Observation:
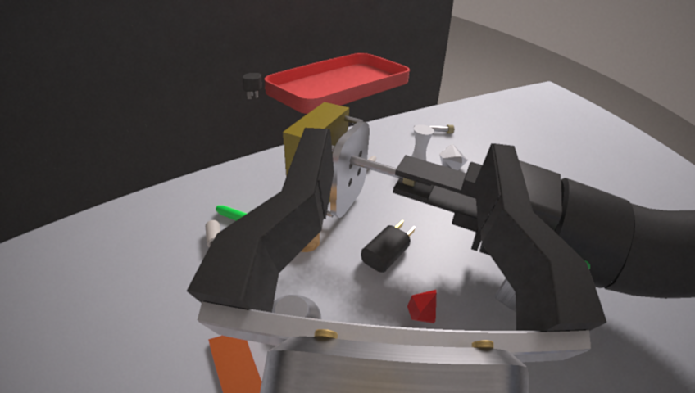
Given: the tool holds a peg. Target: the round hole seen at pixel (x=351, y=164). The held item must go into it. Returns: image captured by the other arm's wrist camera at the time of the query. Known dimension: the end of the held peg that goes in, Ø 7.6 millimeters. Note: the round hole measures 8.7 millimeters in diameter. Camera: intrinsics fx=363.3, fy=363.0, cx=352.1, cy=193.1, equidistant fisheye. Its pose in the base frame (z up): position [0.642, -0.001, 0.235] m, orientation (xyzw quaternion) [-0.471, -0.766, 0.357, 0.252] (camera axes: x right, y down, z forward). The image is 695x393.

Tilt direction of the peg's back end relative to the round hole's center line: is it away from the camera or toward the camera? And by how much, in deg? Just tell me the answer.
0°

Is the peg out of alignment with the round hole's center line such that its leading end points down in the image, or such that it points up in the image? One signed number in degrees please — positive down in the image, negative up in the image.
0

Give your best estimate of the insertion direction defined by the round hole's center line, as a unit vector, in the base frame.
[0.00, -1.00, 0.00]

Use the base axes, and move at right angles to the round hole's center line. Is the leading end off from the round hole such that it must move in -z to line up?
Yes

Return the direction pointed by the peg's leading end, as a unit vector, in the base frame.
[0.00, -1.00, 0.00]

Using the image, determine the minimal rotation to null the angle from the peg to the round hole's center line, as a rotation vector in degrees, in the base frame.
[0, 0, 0]

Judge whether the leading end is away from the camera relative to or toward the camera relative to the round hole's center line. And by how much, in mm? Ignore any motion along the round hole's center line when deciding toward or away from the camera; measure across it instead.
Can't tell exactly from this view: probably between 14.0 mm toward and 3.0 mm toward. I'd look again from closer, or from another side.

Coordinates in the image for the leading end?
x=351, y=159

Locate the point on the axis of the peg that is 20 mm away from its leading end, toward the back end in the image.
x=372, y=165

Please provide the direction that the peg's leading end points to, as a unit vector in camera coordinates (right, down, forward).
[-0.90, -0.30, 0.31]

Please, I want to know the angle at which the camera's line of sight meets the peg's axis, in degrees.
70

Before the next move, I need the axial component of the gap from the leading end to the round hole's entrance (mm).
2.3

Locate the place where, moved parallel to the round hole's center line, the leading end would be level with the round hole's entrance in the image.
x=348, y=158

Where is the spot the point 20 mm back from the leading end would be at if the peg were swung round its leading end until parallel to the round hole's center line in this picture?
x=372, y=165

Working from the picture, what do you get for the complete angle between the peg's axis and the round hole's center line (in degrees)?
0
